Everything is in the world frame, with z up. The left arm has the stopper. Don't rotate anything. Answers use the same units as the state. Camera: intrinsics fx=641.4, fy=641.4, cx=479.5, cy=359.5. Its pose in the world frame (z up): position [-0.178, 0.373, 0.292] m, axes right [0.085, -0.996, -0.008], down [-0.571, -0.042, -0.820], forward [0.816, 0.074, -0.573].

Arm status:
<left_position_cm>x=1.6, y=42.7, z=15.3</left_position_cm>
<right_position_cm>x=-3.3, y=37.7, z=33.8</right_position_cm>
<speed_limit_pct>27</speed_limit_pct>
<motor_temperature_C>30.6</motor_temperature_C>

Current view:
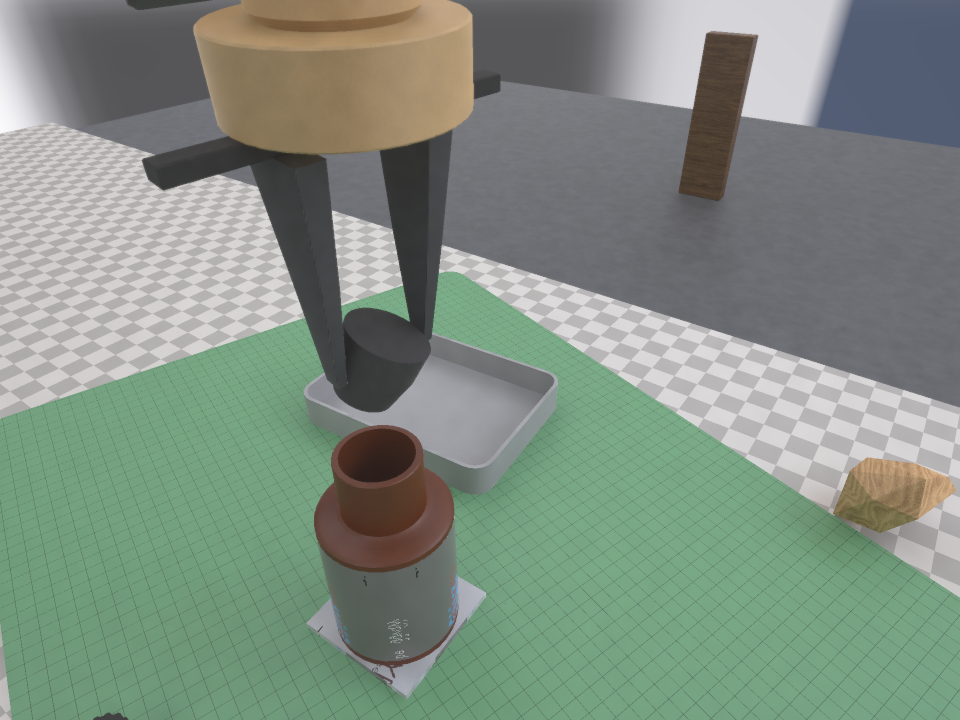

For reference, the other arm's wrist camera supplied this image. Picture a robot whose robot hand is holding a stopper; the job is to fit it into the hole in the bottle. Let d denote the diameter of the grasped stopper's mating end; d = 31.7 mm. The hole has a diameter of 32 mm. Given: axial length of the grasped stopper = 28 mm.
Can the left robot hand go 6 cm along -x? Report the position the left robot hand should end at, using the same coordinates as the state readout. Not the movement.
x=-4.4, y=42.7, z=15.3

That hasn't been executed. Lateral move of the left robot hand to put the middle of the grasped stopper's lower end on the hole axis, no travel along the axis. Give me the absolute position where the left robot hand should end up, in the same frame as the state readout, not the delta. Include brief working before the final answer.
Now at x=1.6, y=42.7, z=15.3
Move by x=-0.1, y=-0.3, z=0.0
x: 1.6 - 0.1 = 1.5
y: 42.7 - 0.3 = 42.4
z: 15.3 + 0.0 = 15.3
Answer: x=1.5, y=42.4, z=15.3
